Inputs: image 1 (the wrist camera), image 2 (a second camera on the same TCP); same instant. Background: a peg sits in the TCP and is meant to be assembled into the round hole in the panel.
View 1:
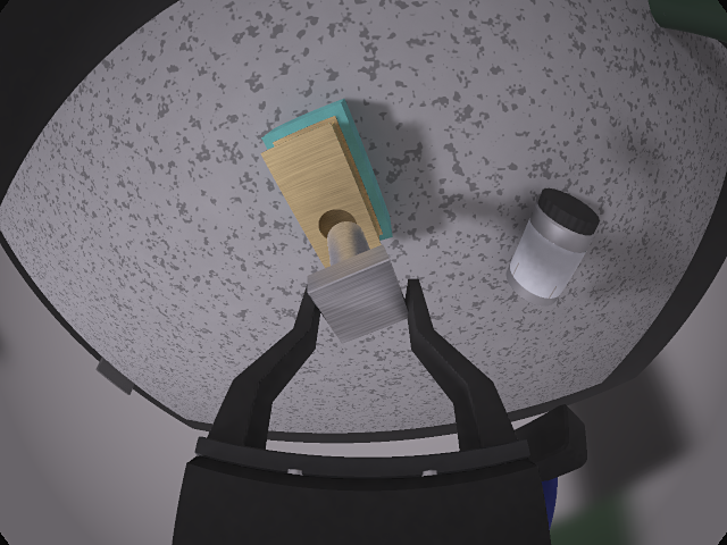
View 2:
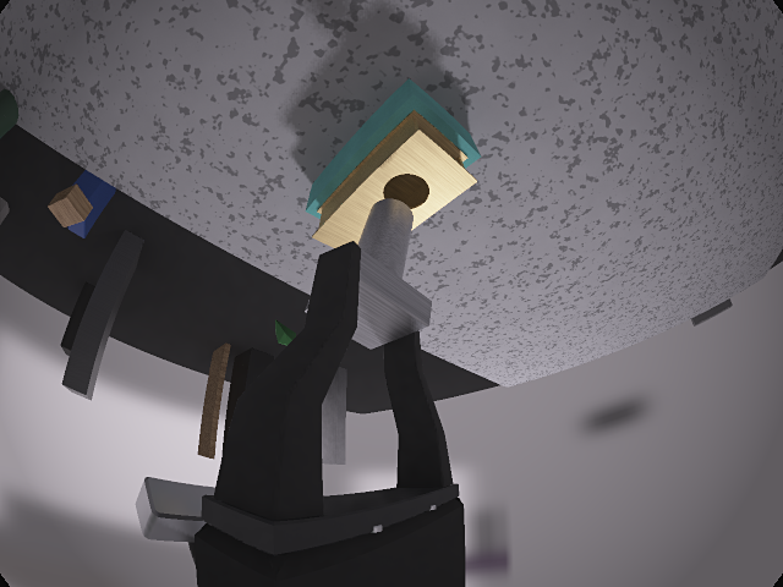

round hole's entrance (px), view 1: (337, 226)
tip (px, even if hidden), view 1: (345, 237)
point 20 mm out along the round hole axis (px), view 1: (334, 243)
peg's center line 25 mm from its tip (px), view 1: (351, 259)
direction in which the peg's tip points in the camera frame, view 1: [-0.17, -0.55, 0.82]
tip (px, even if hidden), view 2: (392, 214)
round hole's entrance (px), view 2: (406, 192)
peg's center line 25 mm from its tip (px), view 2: (382, 249)
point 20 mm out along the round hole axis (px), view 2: (408, 217)
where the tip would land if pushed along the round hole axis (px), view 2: (391, 188)
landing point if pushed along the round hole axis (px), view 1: (347, 218)
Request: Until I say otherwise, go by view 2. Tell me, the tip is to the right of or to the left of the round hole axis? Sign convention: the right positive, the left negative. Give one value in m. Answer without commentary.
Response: -0.0081
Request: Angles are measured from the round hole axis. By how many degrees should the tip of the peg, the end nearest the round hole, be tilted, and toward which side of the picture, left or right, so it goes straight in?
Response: 11° to the left
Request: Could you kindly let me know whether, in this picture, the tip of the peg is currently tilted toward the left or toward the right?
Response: The tip is tilted toward the right.
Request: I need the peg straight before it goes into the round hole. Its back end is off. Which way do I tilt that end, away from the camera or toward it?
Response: Away from the camera.
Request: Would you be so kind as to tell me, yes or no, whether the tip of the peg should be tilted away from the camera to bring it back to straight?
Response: No
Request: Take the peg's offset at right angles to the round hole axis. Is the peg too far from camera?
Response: No
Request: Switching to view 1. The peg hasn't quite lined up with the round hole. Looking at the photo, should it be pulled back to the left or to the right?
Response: It should be pulled back to the left.
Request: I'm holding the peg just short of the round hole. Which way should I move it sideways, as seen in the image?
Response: Left.
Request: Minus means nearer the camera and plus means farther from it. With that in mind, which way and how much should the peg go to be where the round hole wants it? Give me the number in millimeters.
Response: +6.8 mm
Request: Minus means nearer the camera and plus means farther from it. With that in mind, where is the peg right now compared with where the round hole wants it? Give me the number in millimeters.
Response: -6.8 mm
